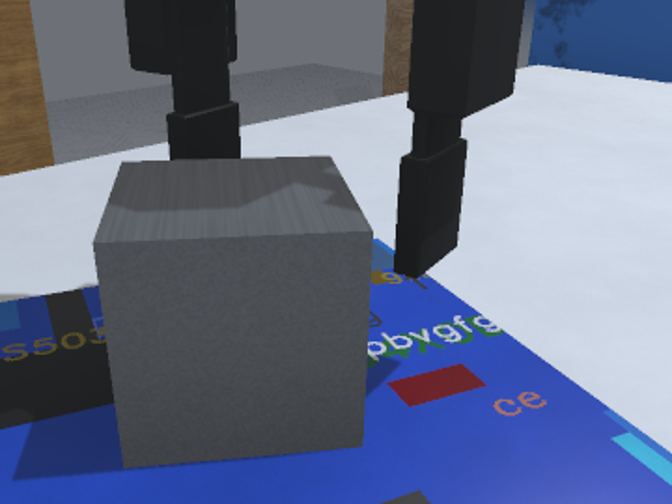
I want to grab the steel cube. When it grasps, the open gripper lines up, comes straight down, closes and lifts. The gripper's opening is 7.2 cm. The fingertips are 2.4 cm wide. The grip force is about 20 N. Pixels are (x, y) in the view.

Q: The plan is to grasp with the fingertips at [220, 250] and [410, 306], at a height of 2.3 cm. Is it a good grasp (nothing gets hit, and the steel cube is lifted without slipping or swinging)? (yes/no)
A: no
